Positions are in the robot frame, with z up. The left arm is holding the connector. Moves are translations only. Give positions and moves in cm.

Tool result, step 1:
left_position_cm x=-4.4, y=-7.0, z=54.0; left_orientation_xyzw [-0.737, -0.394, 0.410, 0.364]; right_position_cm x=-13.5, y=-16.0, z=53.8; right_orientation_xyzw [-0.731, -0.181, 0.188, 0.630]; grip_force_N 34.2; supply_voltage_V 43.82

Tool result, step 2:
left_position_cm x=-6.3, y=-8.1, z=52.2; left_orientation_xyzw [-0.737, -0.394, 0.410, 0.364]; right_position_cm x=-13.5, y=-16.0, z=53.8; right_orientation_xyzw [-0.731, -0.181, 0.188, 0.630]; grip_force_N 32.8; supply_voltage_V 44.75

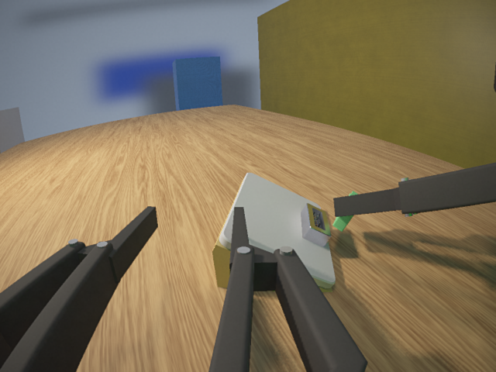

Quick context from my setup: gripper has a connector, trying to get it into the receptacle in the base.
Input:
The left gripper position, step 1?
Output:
x=-4.4, y=-7.0, z=54.0
